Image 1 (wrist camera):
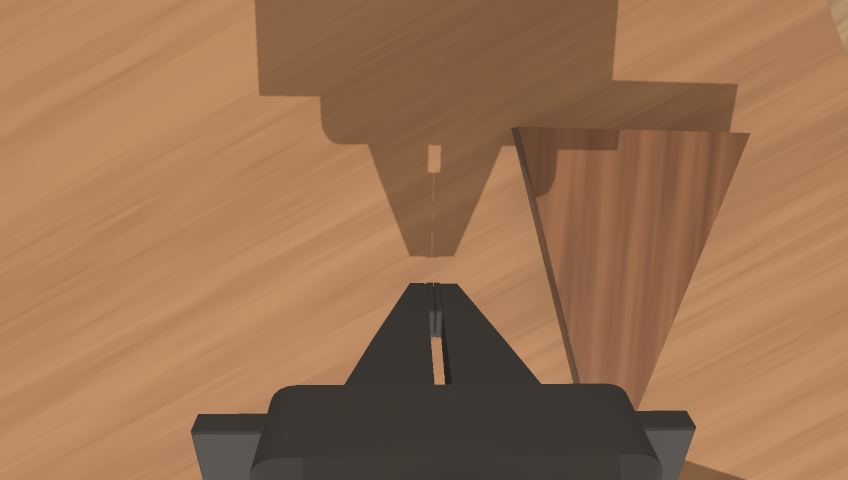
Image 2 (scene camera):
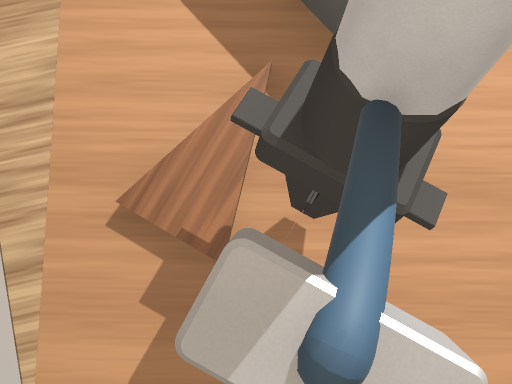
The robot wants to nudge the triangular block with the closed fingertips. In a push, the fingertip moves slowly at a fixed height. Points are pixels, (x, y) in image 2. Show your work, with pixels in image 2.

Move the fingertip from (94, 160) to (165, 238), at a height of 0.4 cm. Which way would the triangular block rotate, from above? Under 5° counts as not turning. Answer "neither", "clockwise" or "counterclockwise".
Center of mass: (205, 175)
Looking along the push, its line passes 4.6 cm right of the center of mass.
Pushing on the right turns it counterclockwise.
Answer: counterclockwise
